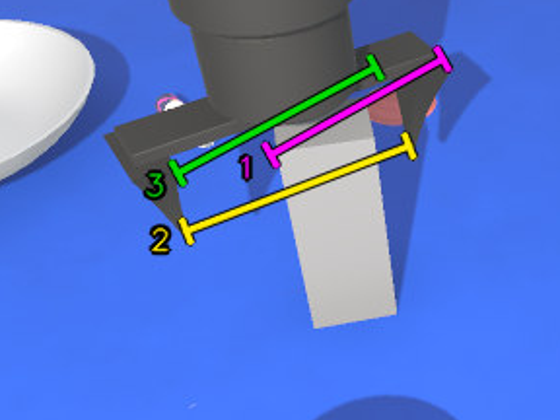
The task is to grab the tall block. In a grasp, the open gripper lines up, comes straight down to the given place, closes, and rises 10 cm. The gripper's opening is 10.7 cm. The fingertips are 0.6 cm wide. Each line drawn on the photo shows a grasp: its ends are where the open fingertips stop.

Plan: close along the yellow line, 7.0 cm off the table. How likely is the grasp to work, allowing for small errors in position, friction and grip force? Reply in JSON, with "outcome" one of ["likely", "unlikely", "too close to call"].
{"outcome": "likely"}
